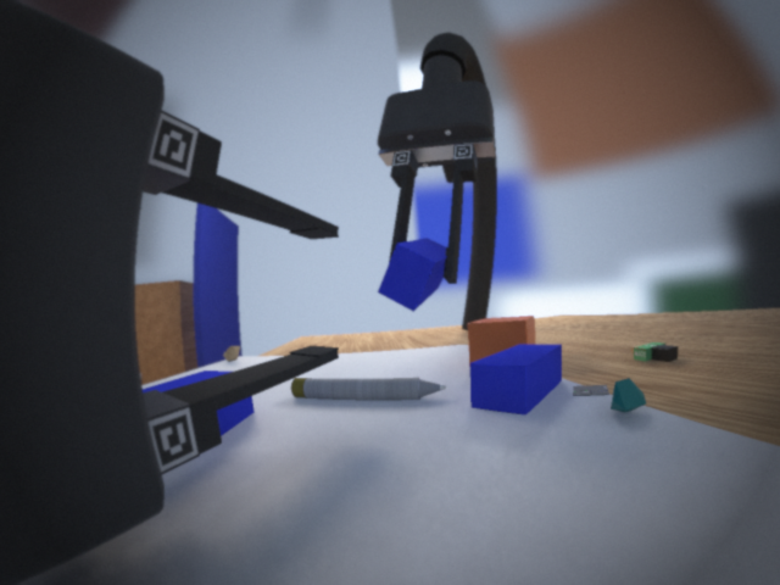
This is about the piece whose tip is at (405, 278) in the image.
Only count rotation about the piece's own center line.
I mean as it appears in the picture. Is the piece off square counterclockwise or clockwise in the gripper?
Clockwise
